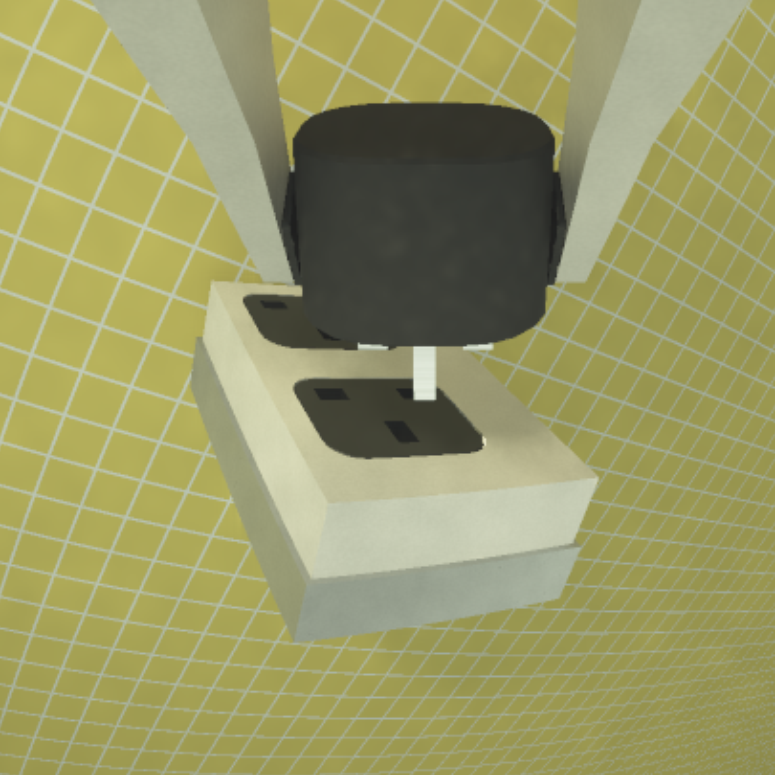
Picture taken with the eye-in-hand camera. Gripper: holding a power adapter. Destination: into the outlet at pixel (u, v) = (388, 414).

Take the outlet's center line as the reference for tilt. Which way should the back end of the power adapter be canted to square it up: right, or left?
It should be canted right.

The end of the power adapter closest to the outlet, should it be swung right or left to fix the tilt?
It should be swung left.

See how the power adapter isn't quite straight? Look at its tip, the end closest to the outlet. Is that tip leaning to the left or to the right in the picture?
Right

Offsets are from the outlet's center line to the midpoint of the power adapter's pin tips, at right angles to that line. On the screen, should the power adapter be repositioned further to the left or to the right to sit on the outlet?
It should be repositioned further to the left.

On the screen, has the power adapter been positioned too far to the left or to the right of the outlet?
It has been positioned too far to the right.

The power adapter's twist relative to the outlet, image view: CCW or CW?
CW

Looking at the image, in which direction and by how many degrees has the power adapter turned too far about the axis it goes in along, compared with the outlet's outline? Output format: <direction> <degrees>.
clockwise 25.7

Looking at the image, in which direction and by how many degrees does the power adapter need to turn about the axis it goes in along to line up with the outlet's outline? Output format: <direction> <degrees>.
counterclockwise 25.7

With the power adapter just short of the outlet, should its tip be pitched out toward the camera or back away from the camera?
Out toward the camera

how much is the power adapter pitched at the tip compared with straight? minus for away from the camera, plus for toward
-7.9°

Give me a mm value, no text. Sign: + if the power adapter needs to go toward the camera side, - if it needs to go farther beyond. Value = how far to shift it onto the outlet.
-19.7

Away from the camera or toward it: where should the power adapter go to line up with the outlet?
Away from it
